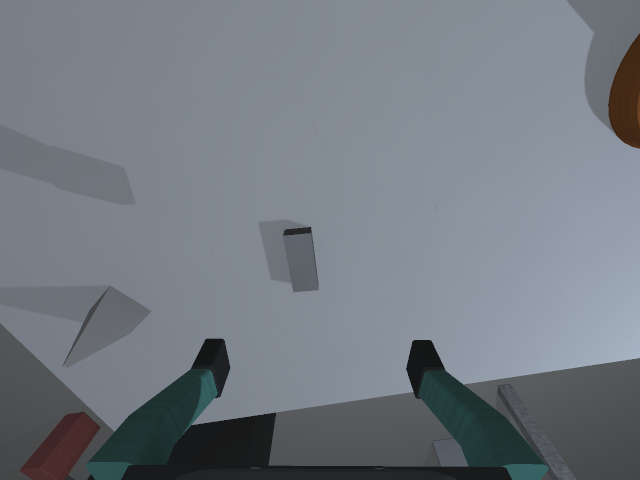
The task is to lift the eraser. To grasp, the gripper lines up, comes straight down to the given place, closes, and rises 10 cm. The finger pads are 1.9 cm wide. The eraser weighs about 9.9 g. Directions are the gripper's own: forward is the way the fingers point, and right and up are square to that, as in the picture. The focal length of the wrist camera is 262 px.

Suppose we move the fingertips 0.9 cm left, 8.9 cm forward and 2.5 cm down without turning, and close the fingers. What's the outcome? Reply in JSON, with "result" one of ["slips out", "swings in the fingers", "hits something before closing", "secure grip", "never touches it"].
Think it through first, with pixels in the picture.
Open fingertips: (255, 286) and (361, 286)
Their height above the table: 0.6 cm
Way in: clear.
The fingers overlap it by 0.5 cm from their tips.
Width at the pads: 2.1 cm
Once gripped, the pads press on it about 5° from head-on.
Weight: about 9.9 g
Center of mass: (301, 260), 2.2 cm horizontally from the middle of where it's gripped
The pads can hold that.
Answer: {"result": "secure grip"}

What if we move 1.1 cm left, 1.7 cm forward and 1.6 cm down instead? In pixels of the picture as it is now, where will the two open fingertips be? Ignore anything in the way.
(222, 348) and (376, 349)

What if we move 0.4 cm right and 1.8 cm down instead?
(241, 377) and (411, 378)

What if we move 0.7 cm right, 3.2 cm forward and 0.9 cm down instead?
(258, 320) and (402, 321)

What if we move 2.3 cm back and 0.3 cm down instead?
(211, 405) and (424, 406)
